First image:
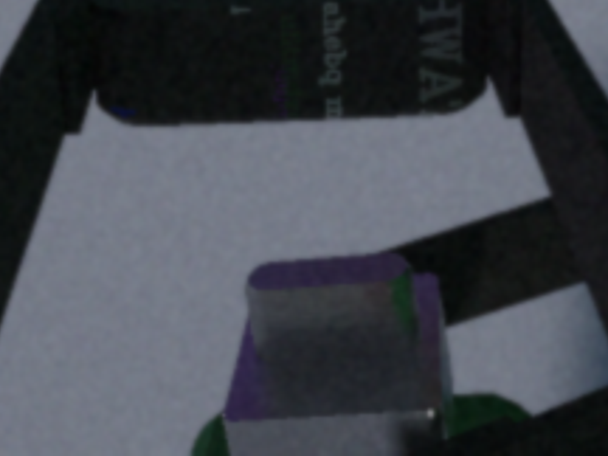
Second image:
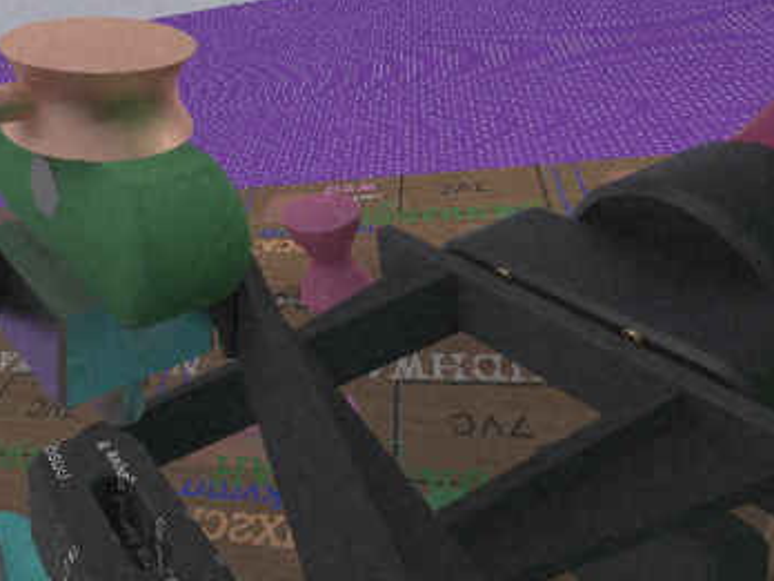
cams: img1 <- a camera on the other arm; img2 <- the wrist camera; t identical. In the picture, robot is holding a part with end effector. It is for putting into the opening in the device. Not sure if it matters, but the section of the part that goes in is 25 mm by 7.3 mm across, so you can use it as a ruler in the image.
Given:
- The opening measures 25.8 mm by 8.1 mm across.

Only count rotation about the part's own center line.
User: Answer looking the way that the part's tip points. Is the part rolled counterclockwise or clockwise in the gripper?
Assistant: counterclockwise
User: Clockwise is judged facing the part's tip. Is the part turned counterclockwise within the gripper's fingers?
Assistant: no
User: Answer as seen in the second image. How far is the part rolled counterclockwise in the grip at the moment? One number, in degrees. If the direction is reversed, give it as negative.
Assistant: +28
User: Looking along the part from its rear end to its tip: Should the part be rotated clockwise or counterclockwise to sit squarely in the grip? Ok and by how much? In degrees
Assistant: clockwise, 28 degrees
